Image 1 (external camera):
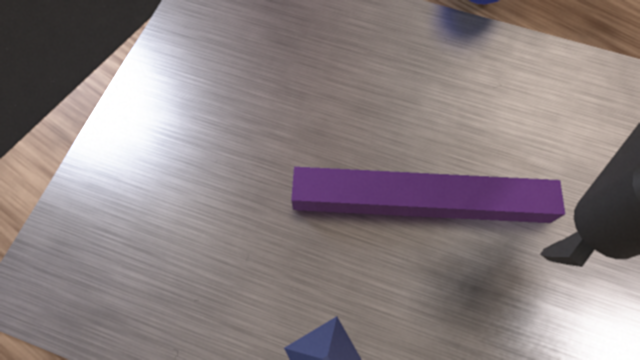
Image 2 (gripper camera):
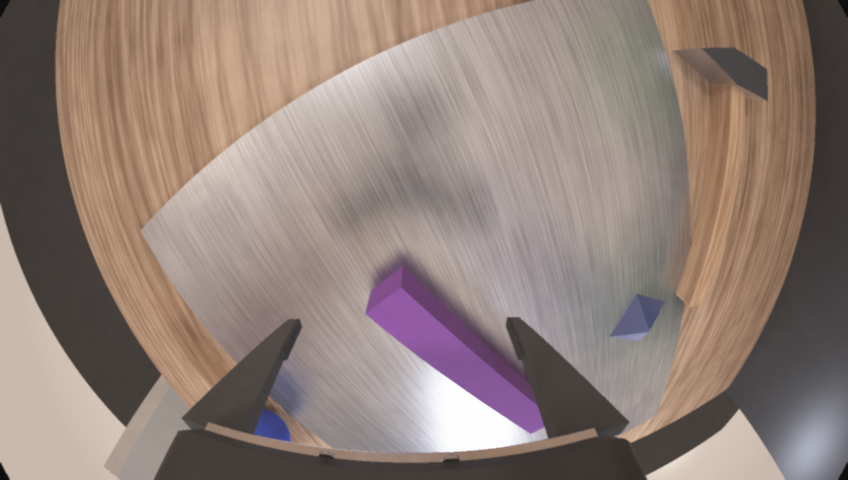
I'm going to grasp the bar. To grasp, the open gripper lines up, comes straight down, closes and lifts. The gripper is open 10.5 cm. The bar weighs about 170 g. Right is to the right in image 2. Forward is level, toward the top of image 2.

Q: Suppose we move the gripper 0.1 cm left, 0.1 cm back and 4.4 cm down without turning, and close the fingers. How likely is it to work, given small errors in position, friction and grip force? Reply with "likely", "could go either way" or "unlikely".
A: unlikely

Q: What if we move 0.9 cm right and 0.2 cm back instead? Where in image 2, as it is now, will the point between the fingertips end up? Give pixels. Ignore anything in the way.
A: [418, 328]

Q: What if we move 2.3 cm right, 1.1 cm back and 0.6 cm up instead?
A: [447, 348]

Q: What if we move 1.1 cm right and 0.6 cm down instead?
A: [423, 317]

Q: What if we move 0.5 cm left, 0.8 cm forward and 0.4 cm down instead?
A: [391, 307]

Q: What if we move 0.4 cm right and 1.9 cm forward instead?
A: [409, 292]

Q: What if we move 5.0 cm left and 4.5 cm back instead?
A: [323, 378]

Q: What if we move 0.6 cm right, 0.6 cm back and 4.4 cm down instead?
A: [414, 286]

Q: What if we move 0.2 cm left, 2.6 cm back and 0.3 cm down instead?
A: [399, 356]
